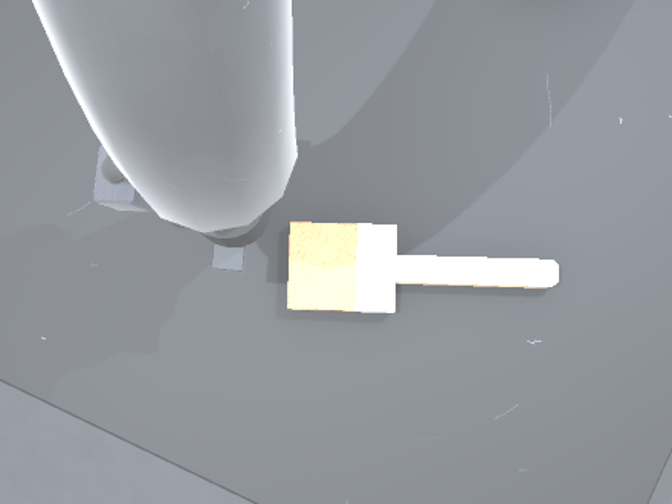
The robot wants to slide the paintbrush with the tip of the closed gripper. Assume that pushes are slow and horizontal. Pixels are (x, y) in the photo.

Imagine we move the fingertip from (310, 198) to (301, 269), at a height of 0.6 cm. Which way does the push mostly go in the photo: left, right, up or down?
down

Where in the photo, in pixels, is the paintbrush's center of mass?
(389, 269)

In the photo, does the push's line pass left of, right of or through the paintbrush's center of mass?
Left of it

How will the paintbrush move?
It slides, and turns counterclockwise by about 20° (seen from above).
